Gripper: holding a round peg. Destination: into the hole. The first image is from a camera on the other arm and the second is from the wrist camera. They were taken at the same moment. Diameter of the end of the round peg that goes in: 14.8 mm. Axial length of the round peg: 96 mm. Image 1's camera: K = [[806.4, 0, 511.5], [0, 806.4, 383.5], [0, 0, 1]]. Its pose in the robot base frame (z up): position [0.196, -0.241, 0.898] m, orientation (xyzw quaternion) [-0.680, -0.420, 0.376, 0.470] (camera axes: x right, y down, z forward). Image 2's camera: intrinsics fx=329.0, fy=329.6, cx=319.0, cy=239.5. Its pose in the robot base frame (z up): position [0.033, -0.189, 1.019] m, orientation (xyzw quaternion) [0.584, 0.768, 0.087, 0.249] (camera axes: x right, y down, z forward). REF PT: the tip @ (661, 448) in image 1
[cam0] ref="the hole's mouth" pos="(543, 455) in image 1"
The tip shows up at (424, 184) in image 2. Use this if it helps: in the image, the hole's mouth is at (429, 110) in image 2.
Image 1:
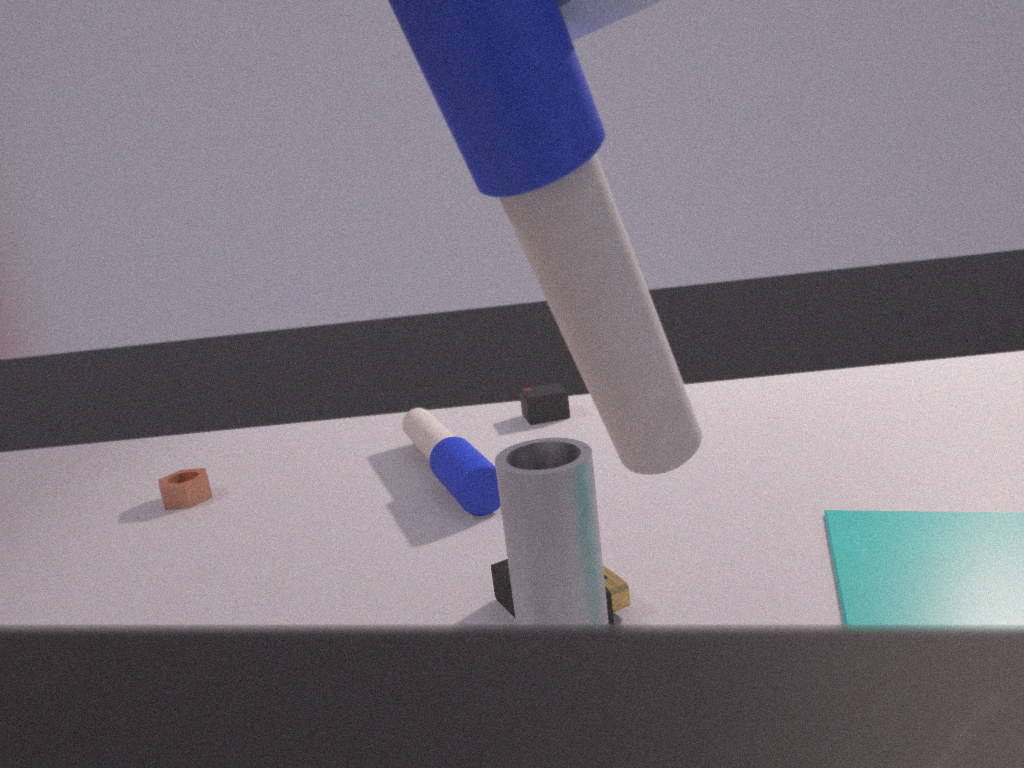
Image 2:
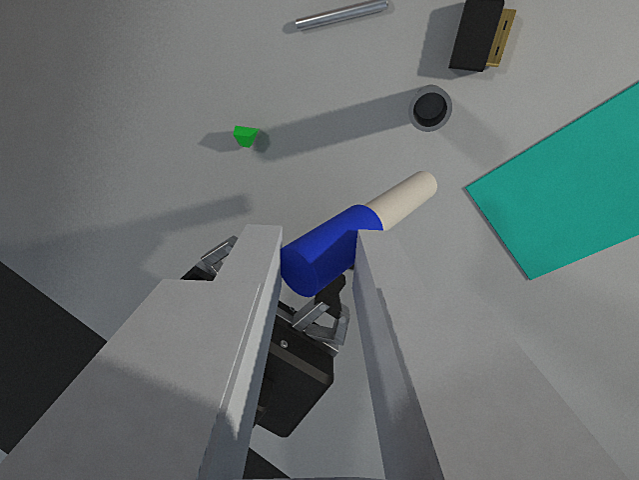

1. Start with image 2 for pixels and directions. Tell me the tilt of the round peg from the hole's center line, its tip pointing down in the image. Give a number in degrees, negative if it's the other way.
-5
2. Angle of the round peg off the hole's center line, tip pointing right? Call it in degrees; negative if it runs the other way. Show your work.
Tip at (424, 184)
50 mm back along its center line: (371, 220)
If it were straight, that would be at (423, 220)
The difference has a component of 51.8 px left
At about 2.54 px/mm, that's 51.8 / 2.54 = 20.4 mm
Its back end leans asin(20.4 / 50) = 24° that way, so its tip points right
So: 24
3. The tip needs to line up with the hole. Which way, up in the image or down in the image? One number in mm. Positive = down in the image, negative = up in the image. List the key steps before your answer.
Tip at (424, 184), hole at (429, 110)
Gap along the axis ≈ 9.8 mm
Pushed straight in, it lands at (424, 179)
Its miss has a component of 69.5 px down in the image
Scale that way ≈ 1.99 px/mm
Offset = 69.5 / 1.99 = 34.9 mm
So: -34.9
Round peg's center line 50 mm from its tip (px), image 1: (556, 198)
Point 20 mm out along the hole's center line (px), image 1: (532, 364)
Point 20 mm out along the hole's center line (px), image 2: (430, 113)
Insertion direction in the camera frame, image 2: [0.28, -0.42, 0.86]
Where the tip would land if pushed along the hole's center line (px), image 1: (665, 499)
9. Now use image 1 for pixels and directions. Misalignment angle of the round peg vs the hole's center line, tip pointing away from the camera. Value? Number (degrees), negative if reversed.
19
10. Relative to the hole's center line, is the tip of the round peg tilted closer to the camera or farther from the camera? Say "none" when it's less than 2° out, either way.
Farther
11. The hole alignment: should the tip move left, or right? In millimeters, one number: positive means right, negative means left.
-22.7
